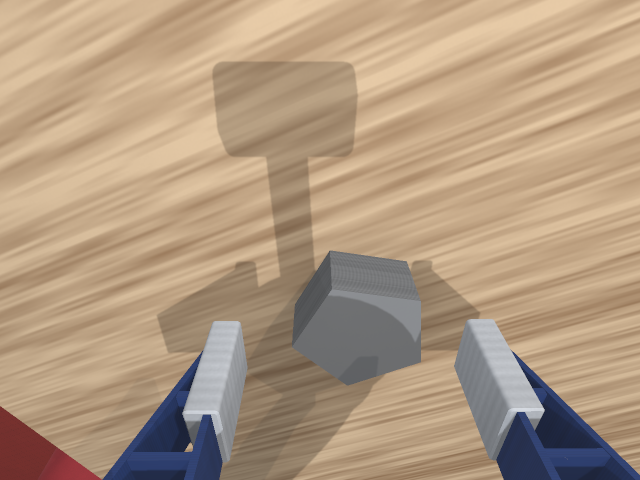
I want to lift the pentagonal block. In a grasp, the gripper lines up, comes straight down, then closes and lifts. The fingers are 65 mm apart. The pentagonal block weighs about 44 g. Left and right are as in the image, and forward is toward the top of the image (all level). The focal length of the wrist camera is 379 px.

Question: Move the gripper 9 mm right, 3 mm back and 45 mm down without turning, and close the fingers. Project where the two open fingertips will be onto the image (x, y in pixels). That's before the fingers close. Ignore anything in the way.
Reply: (285, 265) and (444, 264)

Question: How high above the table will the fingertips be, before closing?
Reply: 6 mm

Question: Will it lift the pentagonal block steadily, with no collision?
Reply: Yes.

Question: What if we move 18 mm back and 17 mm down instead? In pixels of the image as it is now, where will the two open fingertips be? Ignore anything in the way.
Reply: (257, 345) and (434, 344)

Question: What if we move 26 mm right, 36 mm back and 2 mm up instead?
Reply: (330, 423) and (517, 421)

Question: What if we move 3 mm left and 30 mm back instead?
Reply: (244, 407) and (433, 405)

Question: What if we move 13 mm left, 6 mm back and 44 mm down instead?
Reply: (232, 275) and (391, 274)

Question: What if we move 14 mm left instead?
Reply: (197, 345) and (412, 344)
